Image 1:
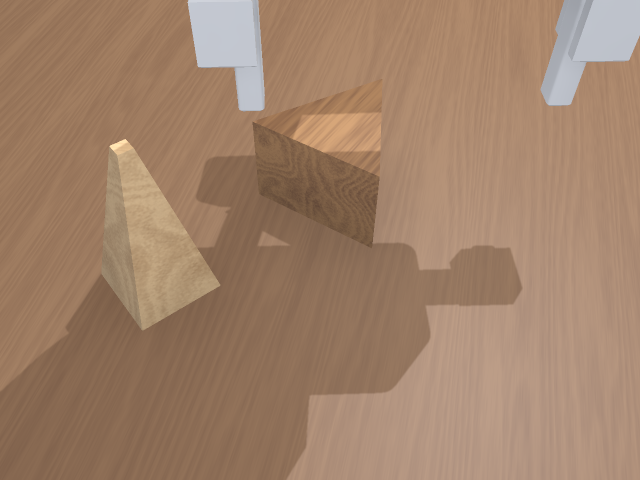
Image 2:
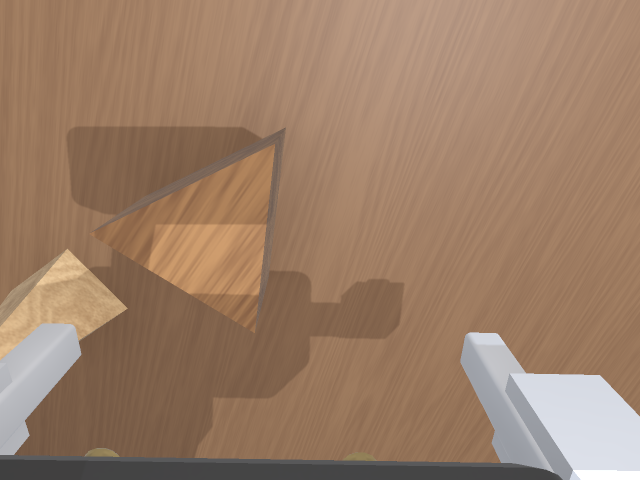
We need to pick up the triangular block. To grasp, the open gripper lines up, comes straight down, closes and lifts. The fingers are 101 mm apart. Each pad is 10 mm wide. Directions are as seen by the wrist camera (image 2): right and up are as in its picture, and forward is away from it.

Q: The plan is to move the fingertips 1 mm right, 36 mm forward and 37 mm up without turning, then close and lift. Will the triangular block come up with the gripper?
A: No.
